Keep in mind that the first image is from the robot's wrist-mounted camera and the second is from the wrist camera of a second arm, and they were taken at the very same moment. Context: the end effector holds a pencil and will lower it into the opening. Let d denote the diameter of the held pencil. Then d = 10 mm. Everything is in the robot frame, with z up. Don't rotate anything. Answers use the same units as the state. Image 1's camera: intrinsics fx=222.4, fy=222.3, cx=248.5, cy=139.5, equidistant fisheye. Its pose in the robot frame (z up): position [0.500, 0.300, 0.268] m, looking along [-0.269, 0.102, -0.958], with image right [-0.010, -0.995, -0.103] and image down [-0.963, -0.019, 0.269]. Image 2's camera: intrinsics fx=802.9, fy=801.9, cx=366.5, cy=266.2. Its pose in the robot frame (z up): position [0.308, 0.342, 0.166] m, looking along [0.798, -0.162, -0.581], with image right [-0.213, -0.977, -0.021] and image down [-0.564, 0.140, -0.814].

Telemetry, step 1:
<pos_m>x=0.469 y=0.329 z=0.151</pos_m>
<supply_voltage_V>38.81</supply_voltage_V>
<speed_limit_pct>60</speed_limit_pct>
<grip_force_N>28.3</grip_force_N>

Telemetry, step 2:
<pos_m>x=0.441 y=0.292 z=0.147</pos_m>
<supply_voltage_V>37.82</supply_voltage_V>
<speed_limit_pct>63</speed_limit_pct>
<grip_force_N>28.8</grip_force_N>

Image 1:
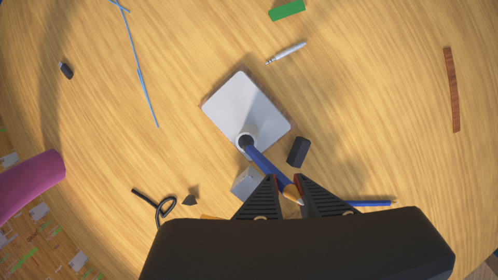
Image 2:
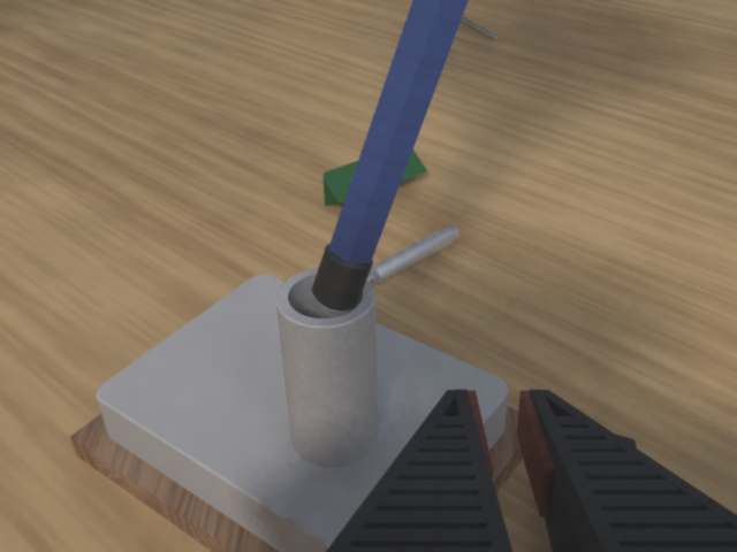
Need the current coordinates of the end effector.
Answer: x=0.441 y=0.292 z=0.147
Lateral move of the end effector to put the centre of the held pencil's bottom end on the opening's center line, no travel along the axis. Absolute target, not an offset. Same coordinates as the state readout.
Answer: x=0.445 y=0.293 z=0.147
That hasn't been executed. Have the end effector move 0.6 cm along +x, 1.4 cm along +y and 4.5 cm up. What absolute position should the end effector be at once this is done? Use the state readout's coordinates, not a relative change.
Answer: x=0.447 y=0.306 z=0.192
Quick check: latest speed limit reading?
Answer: 63%
